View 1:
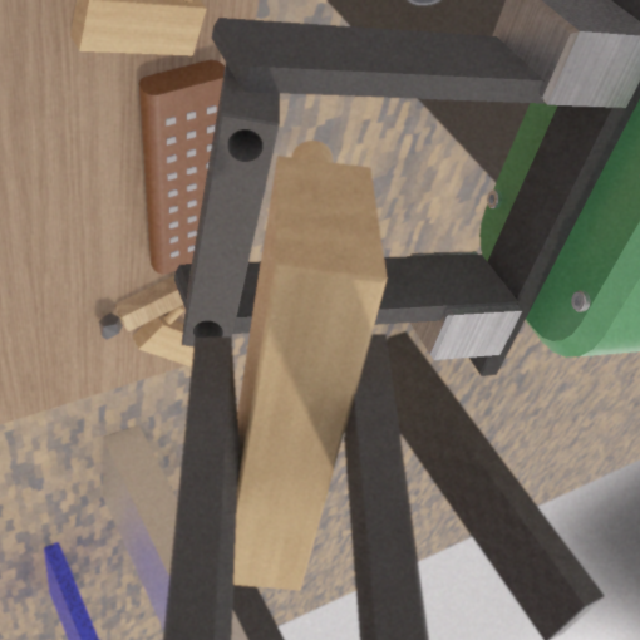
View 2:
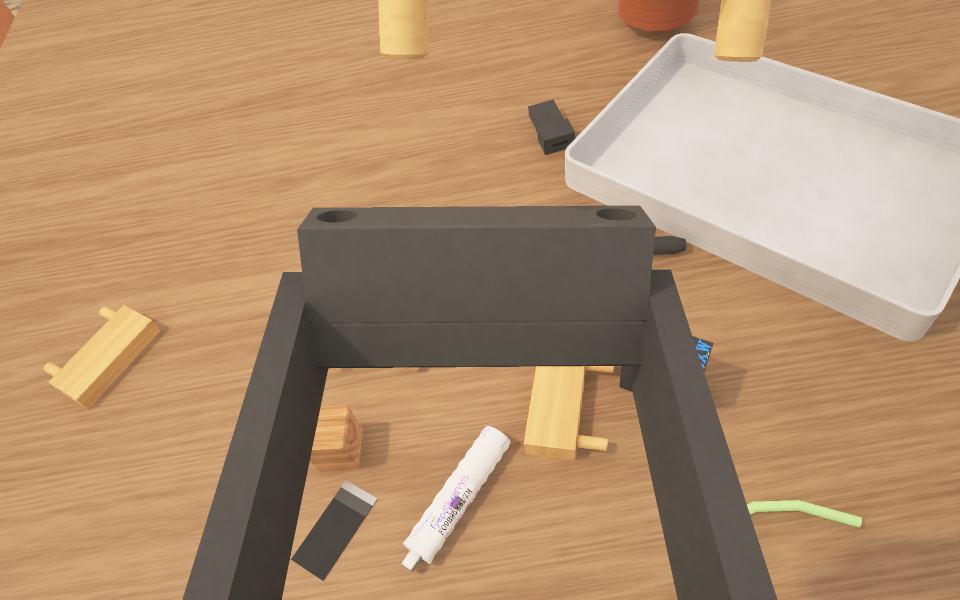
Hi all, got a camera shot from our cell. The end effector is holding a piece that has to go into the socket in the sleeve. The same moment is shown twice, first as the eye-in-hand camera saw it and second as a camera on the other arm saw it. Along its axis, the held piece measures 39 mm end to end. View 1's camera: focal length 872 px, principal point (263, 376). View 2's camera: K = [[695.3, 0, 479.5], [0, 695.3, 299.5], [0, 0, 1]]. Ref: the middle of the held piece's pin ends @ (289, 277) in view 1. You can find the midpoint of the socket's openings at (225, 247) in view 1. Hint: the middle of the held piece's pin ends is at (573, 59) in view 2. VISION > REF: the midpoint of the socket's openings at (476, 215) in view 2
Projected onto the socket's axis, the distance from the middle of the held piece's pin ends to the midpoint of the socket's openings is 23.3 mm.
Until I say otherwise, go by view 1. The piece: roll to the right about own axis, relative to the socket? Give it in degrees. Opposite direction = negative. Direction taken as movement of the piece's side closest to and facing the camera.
-4

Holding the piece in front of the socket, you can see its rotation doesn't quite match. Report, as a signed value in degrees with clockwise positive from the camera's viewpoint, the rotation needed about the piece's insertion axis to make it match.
+4 degrees
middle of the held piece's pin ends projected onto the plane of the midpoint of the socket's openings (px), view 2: (565, 234)
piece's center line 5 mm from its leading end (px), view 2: (576, 16)
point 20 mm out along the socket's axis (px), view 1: (220, 314)
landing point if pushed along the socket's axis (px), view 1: (288, 199)
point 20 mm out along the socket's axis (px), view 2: (475, 78)

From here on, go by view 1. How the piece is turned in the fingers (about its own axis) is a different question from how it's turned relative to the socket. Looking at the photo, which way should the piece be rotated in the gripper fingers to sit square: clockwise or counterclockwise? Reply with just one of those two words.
counterclockwise

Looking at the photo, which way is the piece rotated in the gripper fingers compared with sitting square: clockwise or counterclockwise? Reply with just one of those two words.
clockwise

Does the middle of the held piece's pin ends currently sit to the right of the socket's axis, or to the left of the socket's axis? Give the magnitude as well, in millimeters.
right, 11.2 mm

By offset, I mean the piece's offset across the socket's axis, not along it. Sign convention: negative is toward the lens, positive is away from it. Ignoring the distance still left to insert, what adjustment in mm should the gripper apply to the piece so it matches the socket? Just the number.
10.7

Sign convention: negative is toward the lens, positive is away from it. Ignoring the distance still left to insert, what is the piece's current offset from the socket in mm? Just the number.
-10.7

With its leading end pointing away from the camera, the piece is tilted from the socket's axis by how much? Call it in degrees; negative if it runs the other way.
1

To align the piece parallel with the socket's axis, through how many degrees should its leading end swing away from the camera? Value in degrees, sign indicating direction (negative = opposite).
-1

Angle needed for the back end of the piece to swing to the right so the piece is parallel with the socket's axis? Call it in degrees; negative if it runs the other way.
1
